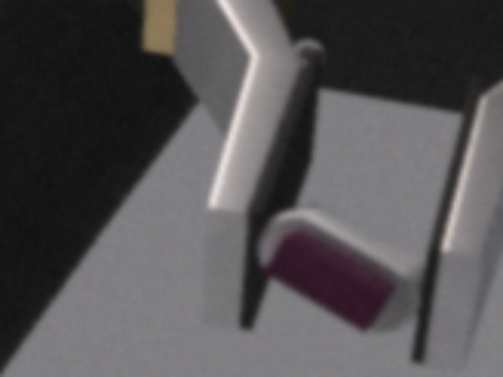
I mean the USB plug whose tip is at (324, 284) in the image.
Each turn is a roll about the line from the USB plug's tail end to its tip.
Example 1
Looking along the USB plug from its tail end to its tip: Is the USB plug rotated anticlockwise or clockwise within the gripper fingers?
anticlockwise

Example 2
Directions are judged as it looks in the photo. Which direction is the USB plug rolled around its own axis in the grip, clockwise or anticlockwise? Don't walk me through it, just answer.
clockwise

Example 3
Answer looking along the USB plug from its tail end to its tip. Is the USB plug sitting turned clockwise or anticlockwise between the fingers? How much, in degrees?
20 degrees anticlockwise

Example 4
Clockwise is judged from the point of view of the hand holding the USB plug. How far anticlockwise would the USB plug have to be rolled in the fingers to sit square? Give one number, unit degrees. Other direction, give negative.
-20
